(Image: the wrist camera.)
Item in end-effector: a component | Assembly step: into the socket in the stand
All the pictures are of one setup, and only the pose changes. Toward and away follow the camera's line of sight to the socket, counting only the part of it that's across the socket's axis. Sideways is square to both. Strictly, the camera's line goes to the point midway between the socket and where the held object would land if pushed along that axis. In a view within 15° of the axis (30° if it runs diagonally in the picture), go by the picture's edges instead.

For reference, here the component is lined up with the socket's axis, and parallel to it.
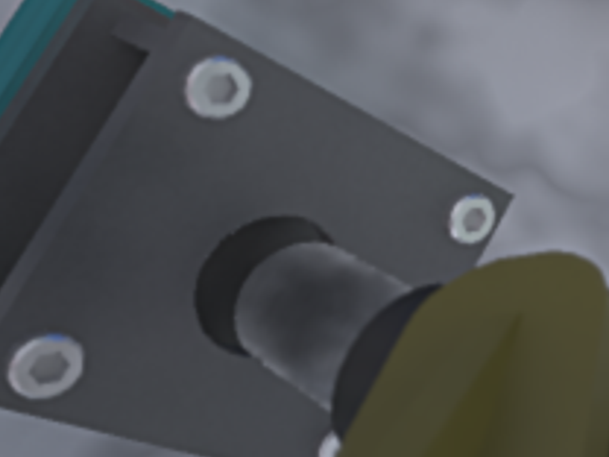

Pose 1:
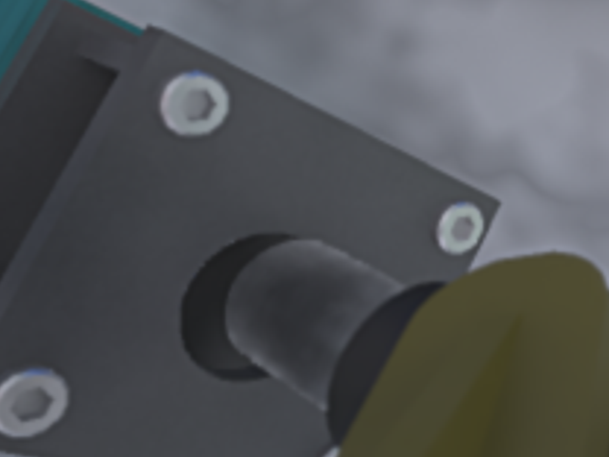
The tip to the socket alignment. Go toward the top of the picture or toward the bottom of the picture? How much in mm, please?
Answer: Down, 2.1 mm
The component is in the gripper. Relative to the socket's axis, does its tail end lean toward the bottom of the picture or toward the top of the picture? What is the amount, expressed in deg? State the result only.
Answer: Down, 2°

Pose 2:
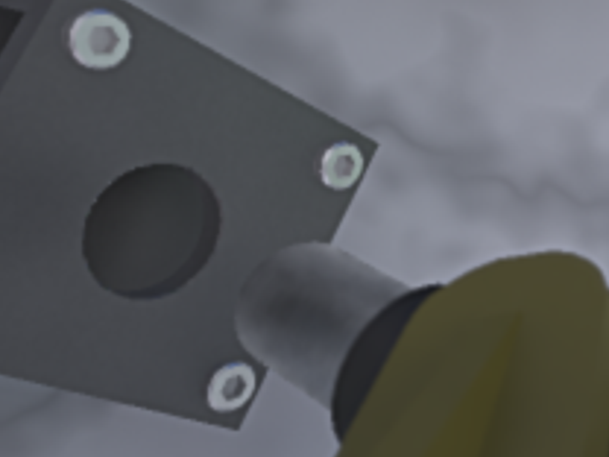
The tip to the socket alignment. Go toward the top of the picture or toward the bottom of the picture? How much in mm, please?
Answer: Up, 2.0 mm
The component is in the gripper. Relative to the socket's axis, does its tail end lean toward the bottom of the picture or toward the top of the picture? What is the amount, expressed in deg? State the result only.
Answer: Down, 6°

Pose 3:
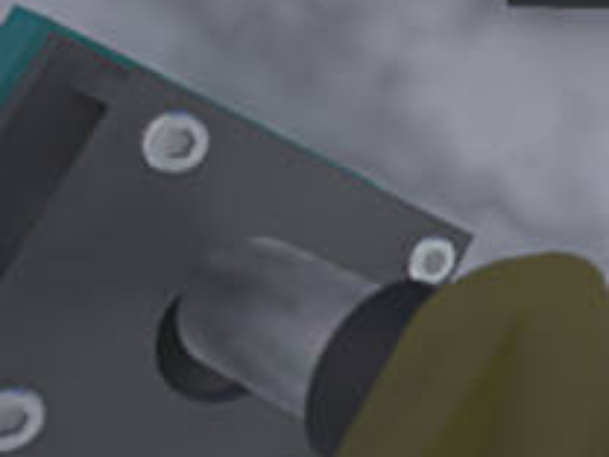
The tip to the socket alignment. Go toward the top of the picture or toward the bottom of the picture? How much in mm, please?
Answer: Down, 3.5 mm
